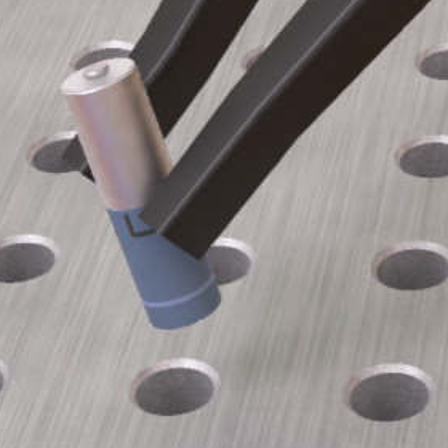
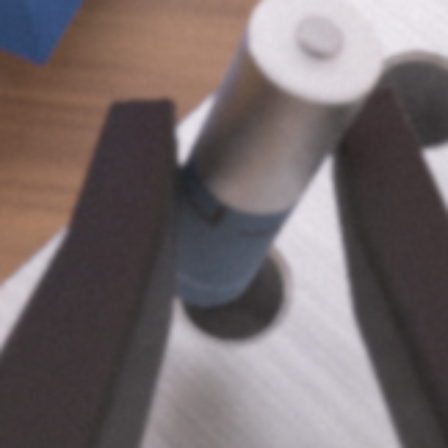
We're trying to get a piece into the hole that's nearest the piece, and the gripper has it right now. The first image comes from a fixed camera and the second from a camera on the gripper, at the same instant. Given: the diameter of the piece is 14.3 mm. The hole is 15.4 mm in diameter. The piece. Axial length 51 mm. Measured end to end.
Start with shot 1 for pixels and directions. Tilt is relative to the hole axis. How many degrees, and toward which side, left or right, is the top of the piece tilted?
12 degrees, left
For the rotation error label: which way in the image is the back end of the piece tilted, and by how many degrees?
Left, 12°
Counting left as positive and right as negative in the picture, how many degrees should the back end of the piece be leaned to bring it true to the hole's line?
-12°
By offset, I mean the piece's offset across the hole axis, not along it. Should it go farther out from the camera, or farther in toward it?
Farther out from the camera, 2 mm.
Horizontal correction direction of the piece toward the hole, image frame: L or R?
L
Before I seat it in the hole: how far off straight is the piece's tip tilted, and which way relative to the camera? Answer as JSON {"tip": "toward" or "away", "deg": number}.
{"tip": "toward", "deg": 10}
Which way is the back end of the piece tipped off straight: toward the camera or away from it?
The back end is tipped away from the camera.
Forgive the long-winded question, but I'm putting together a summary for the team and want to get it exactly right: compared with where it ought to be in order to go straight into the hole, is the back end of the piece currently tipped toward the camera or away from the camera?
Away
